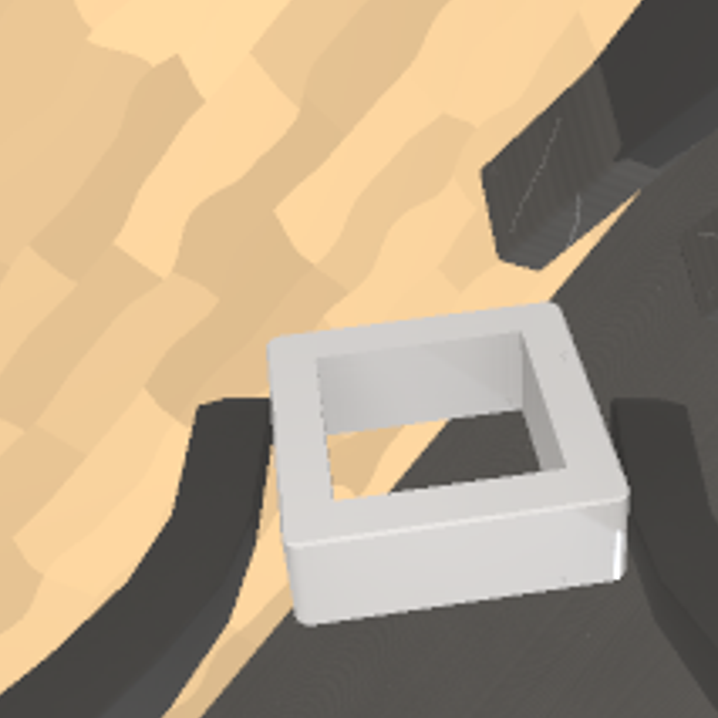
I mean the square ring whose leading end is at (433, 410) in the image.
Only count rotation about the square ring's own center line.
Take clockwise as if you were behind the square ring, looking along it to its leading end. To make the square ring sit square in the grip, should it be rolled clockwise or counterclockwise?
counterclockwise
